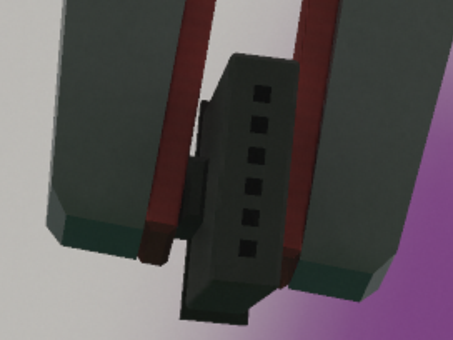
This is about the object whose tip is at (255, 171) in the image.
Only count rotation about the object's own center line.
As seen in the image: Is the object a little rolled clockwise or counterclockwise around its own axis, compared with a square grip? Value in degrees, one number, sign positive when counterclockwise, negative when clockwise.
5
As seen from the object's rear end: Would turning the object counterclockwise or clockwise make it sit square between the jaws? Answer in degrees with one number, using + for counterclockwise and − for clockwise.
5
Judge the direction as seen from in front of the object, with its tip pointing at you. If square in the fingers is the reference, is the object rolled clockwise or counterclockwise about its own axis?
counterclockwise
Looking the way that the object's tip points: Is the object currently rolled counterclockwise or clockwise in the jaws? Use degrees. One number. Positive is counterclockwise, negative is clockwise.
-5
